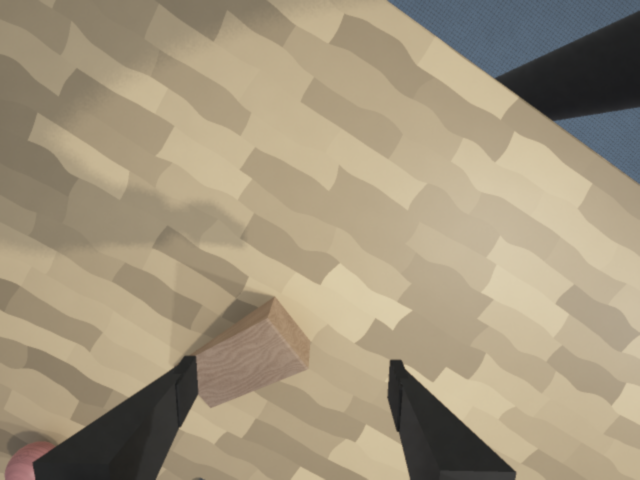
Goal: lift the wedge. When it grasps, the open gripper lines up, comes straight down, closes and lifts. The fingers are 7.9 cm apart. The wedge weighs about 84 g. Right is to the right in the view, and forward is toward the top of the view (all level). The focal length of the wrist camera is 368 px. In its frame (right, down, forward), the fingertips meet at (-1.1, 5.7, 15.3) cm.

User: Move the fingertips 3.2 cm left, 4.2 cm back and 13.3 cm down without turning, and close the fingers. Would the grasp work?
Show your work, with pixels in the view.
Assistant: Open fingertips: (216, 325) and (316, 327)
Their height above the table: 2.8 cm
Way in: clear.
The fingers overlap it by 1.6 cm from their tips.
They meet a corner or a slope.
That's too steep for friction to hold.
Answer: No

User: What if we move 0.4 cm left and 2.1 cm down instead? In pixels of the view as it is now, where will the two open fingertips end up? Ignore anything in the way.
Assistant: (204, 349) and (372, 352)

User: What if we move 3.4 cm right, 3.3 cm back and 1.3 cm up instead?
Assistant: (277, 467) and (474, 471)

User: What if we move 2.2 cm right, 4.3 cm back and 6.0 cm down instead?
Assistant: (271, 381) and (403, 384)

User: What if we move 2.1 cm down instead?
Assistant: (212, 349) and (380, 352)

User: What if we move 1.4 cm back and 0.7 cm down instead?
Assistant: (205, 393) and (384, 396)

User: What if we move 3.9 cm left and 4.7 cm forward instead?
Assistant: (89, 266) and (292, 270)

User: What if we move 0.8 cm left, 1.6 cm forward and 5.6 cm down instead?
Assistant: (215, 290) and (357, 293)

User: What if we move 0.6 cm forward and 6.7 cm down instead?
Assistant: (233, 300) and (368, 303)
